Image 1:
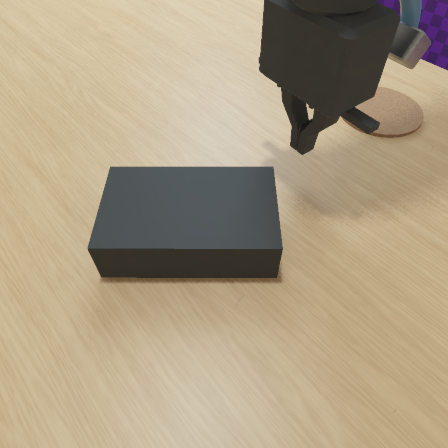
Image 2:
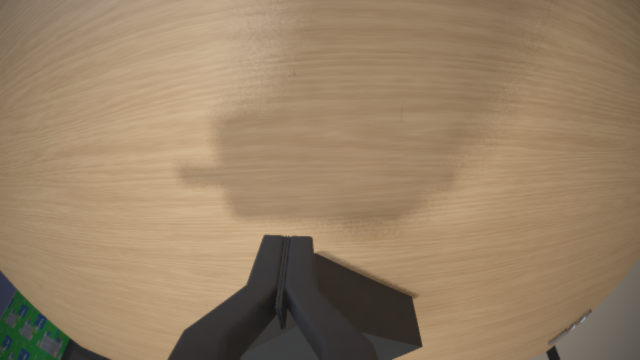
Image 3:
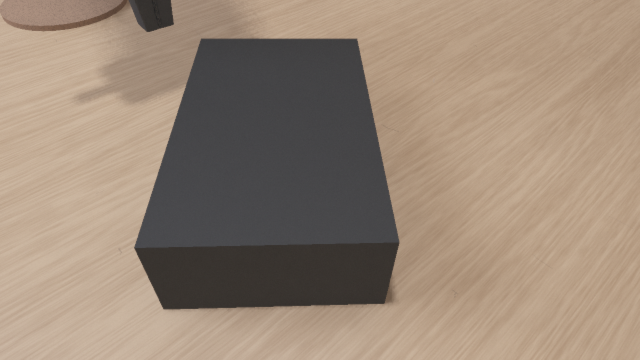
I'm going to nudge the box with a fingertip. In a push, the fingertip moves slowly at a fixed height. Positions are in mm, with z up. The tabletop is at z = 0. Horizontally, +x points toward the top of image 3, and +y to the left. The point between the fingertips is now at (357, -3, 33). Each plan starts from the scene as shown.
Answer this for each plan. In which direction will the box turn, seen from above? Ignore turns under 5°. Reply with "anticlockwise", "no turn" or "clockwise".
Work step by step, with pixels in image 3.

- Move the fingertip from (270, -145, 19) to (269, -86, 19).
Center of mass: (277, 149)
Path: (429, 146) to (297, 145)
Looking along the push, its line passes 2 mm right of the center of mass.
That leaves almost no lever to turn it.
Answer: no turn

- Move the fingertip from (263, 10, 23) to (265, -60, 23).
Center of mass: (277, 149)
Path: (74, 145) to (238, 143)
The line of the push goes through the center of mass.
That leaves almost no lever to turn it.
Answer: no turn

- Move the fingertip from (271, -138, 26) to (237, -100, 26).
Center of mass: (277, 149)
Path: (416, 131) to (332, 185)
Looking along the push, its line passes 37 mm left of the center of mass.
Pushing on the left turns it clockwise.
Answer: clockwise

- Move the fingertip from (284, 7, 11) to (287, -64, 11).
Center of mass: (277, 149)
Path: (107, 134) to (254, 133)
Looking along the push, its line passes 21 mm left of the center of mass.
Pushing on the left turns it clockwise.
Answer: clockwise

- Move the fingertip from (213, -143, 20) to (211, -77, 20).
Center of mass: (277, 149)
Path: (452, 248) to (267, 252)
Looking along the push, its line passes 56 mm left of the center of mass.
Pushing on the left turns it clockwise.
Answer: clockwise
